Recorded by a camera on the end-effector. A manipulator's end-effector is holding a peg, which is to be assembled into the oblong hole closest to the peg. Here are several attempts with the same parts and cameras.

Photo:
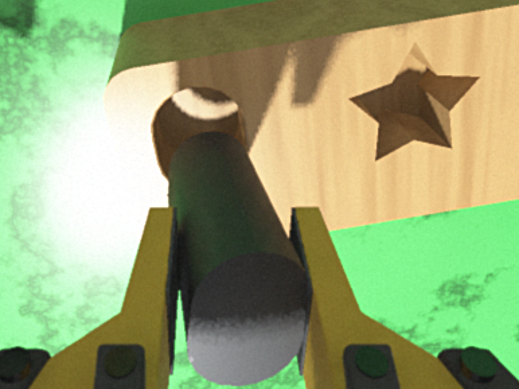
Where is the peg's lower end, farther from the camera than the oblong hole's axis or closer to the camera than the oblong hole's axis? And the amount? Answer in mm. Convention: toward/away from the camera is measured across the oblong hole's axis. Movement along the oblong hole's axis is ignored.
farther, 6.1 mm
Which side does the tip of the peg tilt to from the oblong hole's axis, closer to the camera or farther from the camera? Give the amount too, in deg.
farther, 3°
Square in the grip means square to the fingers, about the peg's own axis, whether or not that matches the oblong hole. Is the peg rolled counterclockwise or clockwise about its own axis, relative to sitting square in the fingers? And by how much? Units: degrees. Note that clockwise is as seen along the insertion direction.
clockwise, 6°

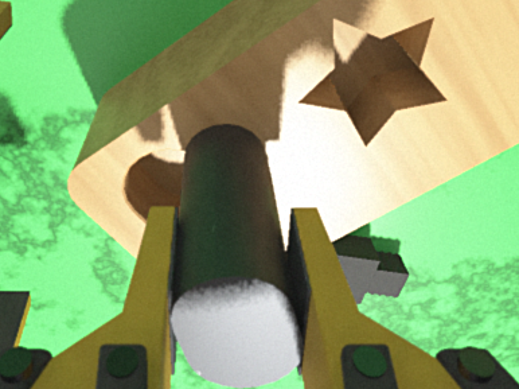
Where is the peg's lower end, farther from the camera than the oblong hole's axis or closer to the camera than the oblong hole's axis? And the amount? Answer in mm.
closer, 10.8 mm
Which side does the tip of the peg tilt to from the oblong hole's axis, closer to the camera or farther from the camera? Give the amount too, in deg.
0°
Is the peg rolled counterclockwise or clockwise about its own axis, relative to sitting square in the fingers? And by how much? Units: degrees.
counterclockwise, 16°

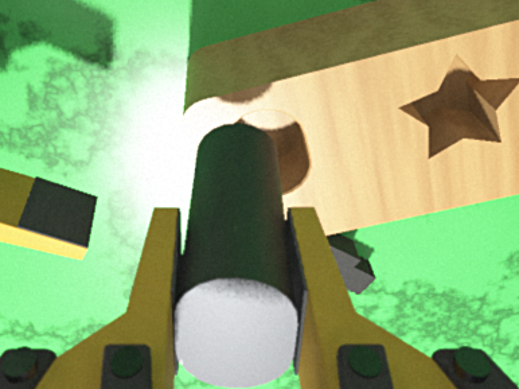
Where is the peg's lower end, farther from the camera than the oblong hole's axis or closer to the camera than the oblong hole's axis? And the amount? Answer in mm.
closer, 15.1 mm
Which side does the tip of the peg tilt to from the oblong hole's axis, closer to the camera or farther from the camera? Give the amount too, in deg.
0°
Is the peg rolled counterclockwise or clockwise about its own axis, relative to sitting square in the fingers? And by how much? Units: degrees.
0°

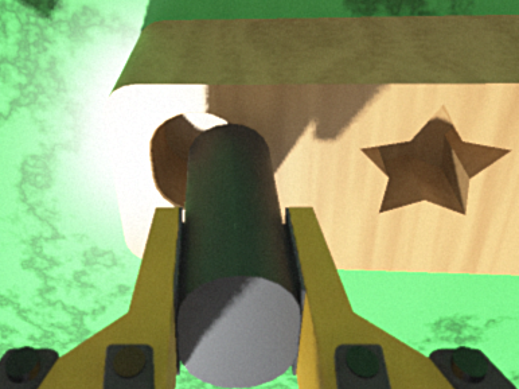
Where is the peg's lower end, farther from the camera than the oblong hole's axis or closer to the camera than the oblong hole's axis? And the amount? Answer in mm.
closer, 2.0 mm
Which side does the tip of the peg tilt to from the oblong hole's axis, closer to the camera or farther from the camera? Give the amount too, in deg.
farther, 3°
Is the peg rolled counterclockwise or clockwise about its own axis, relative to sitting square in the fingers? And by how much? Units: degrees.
0°

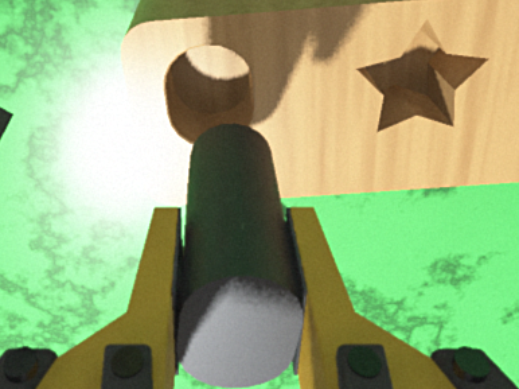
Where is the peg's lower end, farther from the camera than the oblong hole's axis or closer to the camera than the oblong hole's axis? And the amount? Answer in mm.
farther, 10.3 mm
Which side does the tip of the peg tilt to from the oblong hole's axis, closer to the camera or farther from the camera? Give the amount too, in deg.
0°
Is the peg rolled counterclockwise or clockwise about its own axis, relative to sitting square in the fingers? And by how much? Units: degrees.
clockwise, 6°

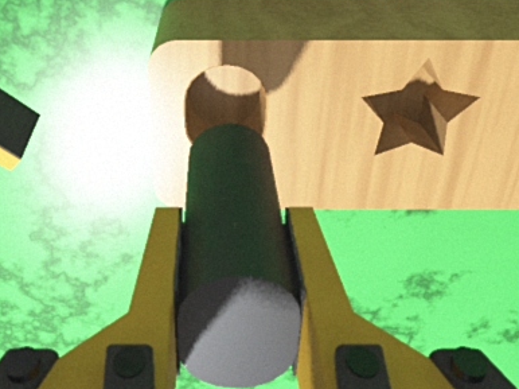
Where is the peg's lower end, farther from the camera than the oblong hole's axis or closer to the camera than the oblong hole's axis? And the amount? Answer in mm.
0.0 mm
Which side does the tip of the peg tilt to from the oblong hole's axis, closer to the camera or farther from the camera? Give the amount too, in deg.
0°
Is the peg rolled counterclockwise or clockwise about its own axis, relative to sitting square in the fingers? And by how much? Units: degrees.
0°

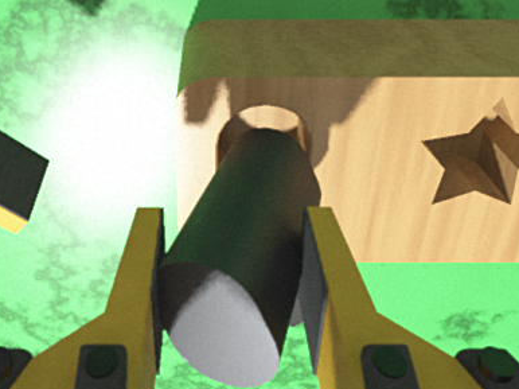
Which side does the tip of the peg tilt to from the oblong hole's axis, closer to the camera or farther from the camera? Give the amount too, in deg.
farther, 6°
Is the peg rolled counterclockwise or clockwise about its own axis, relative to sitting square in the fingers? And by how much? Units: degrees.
counterclockwise, 26°

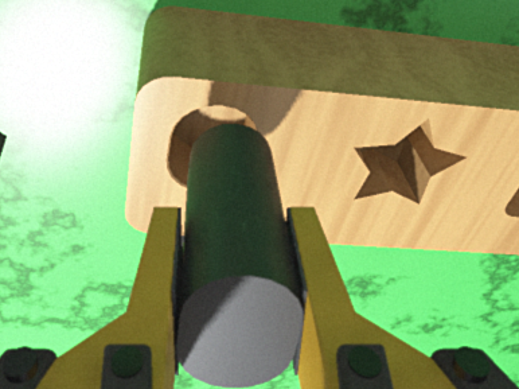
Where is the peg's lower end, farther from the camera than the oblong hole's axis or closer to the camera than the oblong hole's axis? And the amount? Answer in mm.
closer, 6.8 mm
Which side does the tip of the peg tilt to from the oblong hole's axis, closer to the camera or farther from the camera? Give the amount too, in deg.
farther, 8°
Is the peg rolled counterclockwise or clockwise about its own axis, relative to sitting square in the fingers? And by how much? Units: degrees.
clockwise, 6°
